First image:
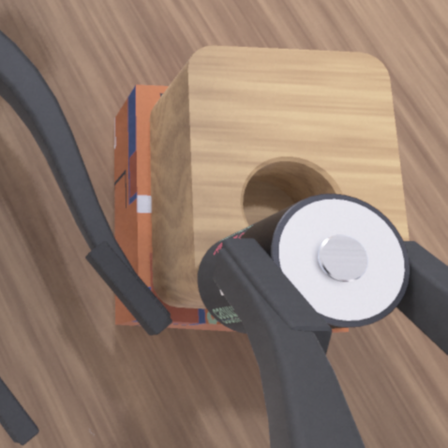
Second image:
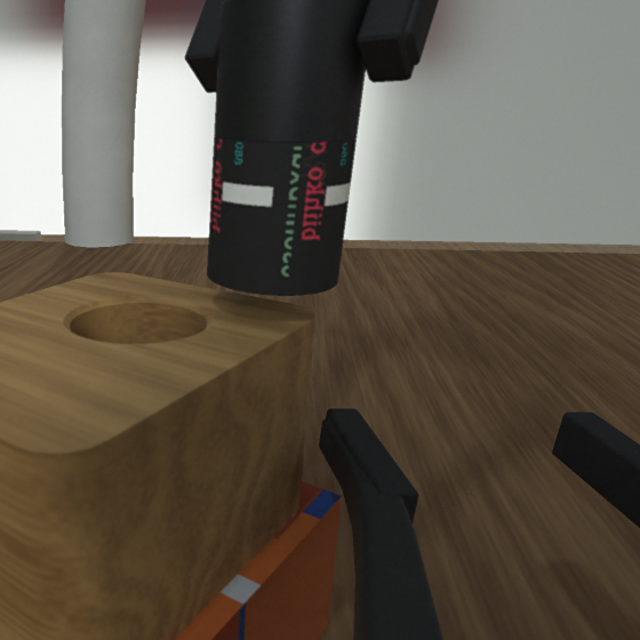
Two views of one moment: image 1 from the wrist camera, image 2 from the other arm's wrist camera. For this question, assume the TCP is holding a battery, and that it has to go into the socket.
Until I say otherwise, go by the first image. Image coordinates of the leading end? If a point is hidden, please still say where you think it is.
(246, 283)
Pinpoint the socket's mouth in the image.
(293, 206)
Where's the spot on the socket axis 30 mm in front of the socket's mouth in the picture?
(352, 179)
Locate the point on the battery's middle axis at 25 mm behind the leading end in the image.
(286, 273)
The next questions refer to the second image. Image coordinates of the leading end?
(270, 278)
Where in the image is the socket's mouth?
(137, 317)
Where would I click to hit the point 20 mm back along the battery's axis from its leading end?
(280, 177)
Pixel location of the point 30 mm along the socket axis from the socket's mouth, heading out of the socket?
(134, 160)
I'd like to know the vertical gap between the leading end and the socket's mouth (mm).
6
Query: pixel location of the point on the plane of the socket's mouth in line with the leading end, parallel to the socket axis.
(269, 304)
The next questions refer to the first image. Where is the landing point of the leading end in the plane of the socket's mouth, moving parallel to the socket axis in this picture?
(238, 285)
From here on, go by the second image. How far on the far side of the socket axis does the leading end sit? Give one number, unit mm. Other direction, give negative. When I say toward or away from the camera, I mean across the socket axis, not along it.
+10
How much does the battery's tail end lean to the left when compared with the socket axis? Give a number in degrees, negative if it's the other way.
-2
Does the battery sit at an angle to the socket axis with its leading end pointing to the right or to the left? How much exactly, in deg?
2° left
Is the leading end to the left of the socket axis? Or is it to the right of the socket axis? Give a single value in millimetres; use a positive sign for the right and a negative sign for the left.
+26
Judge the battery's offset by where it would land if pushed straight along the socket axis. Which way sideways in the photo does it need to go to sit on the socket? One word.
left
